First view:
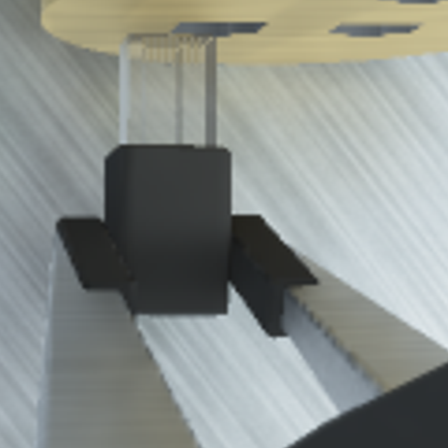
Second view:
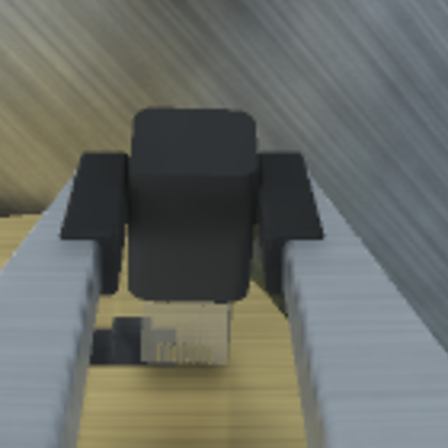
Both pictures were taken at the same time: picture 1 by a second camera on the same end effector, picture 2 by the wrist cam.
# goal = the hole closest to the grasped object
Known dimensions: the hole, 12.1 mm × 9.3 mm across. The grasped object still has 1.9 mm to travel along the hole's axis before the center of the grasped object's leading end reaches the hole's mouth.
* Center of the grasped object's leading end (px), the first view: (167, 39)
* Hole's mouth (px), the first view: (218, 28)
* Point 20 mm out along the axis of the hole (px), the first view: (223, 176)
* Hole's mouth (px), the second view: (131, 347)
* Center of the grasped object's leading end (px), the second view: (184, 346)
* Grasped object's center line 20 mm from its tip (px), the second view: (189, 240)
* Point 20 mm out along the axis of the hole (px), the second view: (126, 239)
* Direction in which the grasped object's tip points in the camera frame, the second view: [-0.04, 0.81, 0.58]
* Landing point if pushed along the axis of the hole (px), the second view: (184, 355)
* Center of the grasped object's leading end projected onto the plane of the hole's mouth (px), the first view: (167, 25)

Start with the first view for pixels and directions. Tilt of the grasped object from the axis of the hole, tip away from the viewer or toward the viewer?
Away

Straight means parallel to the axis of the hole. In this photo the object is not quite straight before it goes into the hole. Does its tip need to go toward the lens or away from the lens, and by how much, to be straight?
Toward the lens, 2°

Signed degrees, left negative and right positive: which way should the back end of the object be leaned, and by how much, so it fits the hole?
+2°

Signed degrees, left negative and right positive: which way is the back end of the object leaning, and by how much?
-2°

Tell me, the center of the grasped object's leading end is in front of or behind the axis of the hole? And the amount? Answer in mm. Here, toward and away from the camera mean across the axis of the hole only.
3 mm in front

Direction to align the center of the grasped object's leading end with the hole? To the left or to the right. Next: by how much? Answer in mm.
7 mm right

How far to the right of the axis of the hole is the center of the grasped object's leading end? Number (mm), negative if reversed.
-7

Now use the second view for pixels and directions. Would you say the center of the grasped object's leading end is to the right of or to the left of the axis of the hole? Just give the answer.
Right

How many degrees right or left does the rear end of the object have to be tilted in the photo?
2° left.

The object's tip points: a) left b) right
a
